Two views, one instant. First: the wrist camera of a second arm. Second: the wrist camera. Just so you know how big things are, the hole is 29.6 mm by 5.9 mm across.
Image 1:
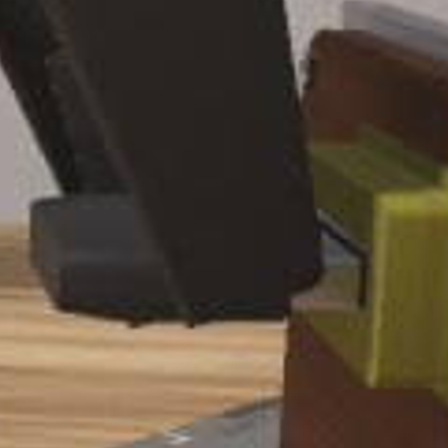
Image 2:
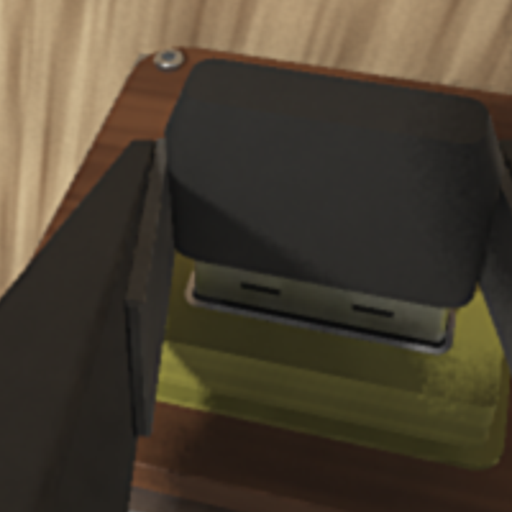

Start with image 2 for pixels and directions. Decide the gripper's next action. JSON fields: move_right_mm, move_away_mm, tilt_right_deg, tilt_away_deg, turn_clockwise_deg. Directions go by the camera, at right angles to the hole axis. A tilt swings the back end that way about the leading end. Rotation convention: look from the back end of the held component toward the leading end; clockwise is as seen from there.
{"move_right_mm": 0.0, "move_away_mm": -0.3, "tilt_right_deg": 0, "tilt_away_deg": 0, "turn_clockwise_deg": 0}
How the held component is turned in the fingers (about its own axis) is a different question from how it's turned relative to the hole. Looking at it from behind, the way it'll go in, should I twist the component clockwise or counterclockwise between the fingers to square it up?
counterclockwise
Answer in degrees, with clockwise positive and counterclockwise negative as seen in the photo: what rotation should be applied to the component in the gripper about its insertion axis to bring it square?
-14°
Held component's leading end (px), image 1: (327,256)
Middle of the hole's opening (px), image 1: (328,254)
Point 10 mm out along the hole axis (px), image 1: (237,252)
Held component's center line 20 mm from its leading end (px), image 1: (143,254)
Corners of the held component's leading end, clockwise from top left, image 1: (297,207), (363,261), (360,312), (294,253)
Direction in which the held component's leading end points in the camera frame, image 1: [0.99, 0.01, 0.13]
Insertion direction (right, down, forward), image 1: [0.99, 0.01, 0.13]
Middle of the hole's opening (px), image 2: (318,304)
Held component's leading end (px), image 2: (319,301)
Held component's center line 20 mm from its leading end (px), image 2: (328,178)
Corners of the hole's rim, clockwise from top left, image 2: (203,262), (450,309), (444,350), (189,299)
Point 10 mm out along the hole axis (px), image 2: (322,246)
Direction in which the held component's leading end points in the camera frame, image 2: [0.01, 0.72, 0.70]
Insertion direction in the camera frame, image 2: [0.01, 0.72, 0.70]
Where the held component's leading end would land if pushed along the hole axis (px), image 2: (319,302)
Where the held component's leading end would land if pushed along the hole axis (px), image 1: (328,256)
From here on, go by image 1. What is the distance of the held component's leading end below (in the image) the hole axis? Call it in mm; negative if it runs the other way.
0.3
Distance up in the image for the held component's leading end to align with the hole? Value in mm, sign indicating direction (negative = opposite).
0.3
